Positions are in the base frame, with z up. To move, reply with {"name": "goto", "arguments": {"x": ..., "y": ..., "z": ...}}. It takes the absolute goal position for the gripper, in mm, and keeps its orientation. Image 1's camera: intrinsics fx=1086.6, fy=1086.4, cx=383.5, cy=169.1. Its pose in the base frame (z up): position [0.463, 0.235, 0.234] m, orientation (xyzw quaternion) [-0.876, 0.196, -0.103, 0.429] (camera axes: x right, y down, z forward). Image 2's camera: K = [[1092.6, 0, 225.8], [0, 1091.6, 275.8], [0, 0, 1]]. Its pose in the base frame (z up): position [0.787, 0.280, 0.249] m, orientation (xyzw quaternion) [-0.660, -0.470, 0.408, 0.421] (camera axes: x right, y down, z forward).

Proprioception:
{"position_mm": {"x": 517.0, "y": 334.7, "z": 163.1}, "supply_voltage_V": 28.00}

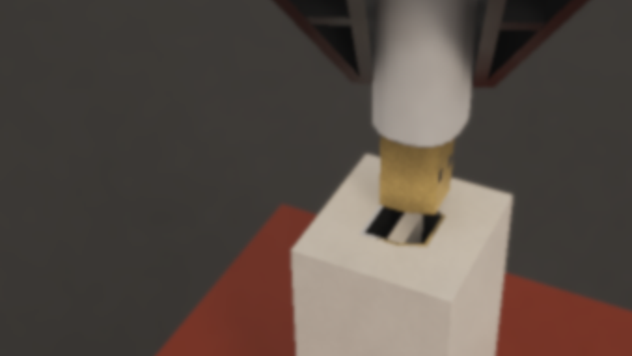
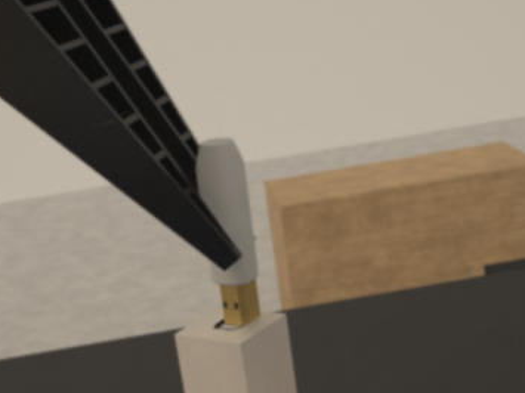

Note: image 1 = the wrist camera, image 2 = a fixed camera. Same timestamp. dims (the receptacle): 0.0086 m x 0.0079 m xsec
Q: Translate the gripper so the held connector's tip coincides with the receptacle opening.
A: {"name": "goto", "arguments": {"x": 514.2, "y": 332.2, "z": 161.6}}
